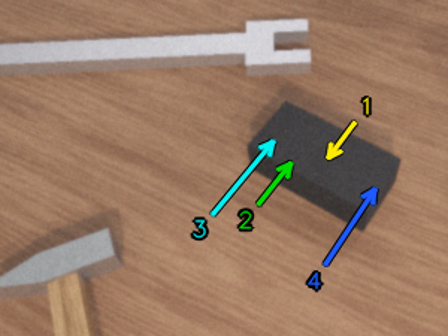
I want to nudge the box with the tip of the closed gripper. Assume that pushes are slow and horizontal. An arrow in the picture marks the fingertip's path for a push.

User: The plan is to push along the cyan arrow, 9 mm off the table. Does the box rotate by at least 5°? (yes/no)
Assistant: yes

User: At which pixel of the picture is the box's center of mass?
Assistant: (322, 164)

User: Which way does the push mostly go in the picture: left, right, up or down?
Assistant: up

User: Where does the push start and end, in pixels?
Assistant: From (213, 213) to (272, 142)
